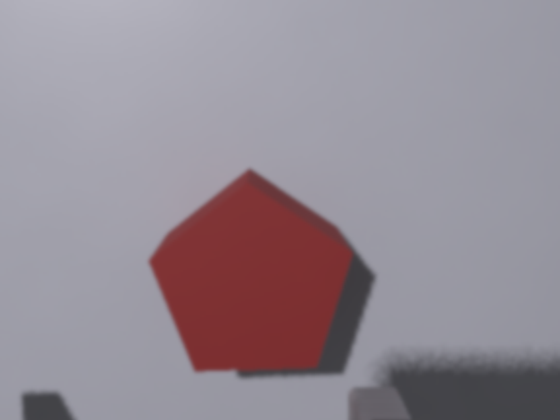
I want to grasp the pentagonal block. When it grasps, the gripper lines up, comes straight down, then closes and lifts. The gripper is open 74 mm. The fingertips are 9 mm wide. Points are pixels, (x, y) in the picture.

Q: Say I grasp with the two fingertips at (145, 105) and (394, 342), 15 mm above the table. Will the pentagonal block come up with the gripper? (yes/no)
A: yes
